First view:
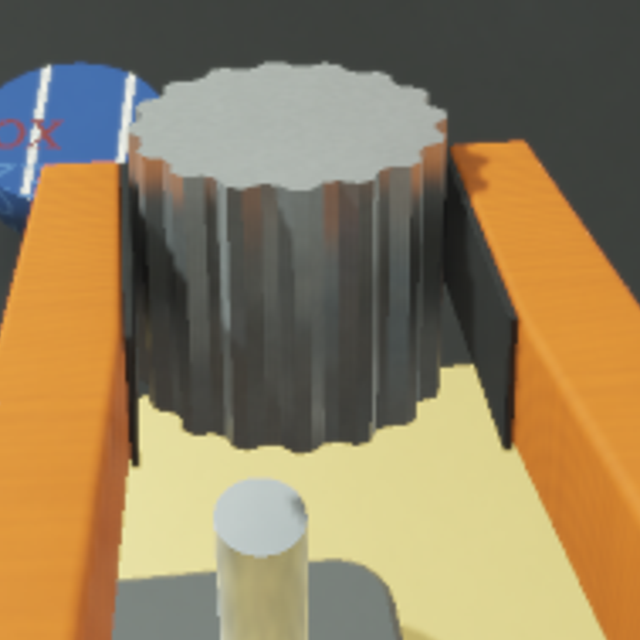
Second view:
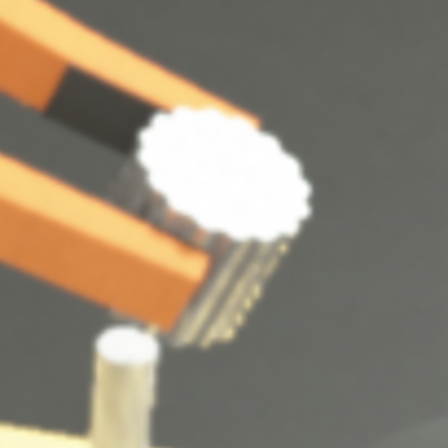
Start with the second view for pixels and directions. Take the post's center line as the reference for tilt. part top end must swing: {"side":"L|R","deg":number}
{"side":"L","deg":19}
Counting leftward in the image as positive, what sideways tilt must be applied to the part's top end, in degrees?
19°
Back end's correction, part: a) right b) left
b
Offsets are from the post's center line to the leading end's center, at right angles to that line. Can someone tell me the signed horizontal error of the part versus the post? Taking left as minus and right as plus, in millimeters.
+3.5 mm
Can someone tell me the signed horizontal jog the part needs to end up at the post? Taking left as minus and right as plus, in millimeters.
-3.5 mm
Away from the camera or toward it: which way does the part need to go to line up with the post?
away
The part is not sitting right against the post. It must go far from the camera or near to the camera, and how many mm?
Far from the camera, by 3.5 mm.
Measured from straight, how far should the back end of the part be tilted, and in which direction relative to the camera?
5°, away from the camera
